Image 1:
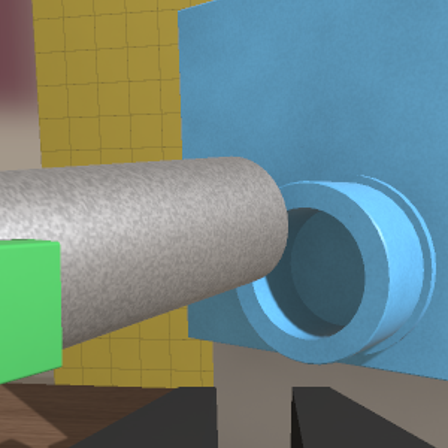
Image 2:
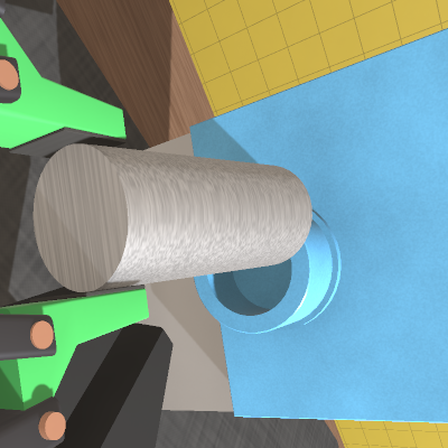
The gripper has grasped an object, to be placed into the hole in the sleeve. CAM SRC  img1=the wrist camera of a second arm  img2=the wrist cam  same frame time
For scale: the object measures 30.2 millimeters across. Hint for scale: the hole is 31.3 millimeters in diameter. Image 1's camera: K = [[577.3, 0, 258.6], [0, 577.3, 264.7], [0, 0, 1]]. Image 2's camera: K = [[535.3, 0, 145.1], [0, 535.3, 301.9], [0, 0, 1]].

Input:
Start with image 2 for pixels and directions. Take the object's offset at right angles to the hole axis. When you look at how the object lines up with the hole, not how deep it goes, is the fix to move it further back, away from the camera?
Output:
Yes
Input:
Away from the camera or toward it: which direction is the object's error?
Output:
Toward the camera.
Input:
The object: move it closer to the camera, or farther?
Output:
Farther
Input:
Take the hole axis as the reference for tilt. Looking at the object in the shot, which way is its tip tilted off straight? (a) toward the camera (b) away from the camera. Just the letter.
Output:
a
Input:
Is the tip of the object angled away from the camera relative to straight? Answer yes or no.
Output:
no
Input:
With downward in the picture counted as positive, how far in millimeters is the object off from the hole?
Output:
-16 mm
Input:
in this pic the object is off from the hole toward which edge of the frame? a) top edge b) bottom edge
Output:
a
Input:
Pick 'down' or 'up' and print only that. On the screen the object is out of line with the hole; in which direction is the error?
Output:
up
